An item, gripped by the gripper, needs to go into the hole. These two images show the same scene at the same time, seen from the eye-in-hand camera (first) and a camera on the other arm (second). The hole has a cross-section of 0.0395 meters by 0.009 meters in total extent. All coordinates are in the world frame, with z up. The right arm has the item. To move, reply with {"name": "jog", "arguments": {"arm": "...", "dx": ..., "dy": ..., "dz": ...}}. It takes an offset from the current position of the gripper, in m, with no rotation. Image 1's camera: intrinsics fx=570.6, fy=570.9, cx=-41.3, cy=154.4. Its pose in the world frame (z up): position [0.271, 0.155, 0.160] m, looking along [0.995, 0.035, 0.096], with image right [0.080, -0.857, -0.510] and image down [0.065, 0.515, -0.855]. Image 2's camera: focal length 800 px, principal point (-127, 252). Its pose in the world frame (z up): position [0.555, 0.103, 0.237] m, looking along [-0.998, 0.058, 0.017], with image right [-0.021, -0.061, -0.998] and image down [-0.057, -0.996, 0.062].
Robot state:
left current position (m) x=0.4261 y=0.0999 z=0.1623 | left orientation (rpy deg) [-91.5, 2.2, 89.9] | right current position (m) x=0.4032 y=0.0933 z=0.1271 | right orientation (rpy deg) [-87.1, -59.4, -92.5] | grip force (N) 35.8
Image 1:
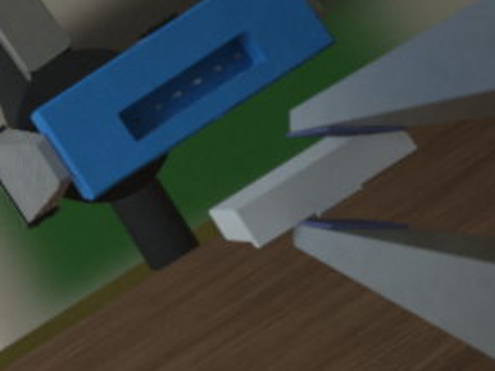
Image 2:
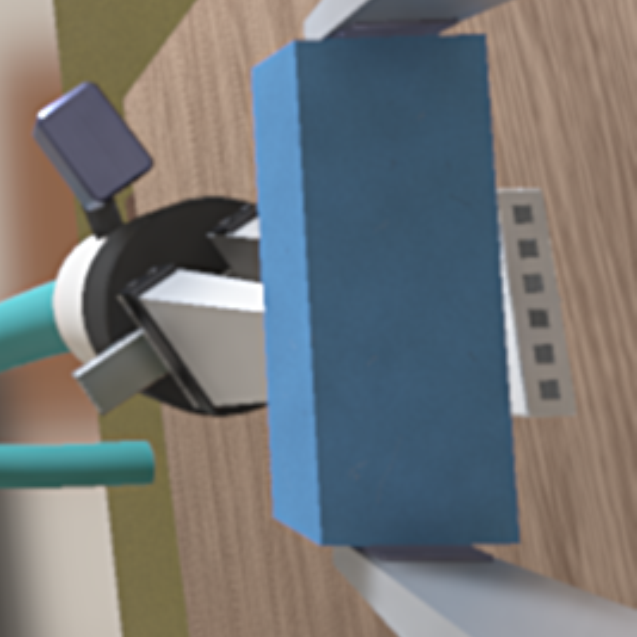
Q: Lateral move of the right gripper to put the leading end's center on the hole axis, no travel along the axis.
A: {"name": "jog", "arguments": {"arm": "right", "dx": -0.0008, "dy": 0.0041, "dz": 0.0317}}
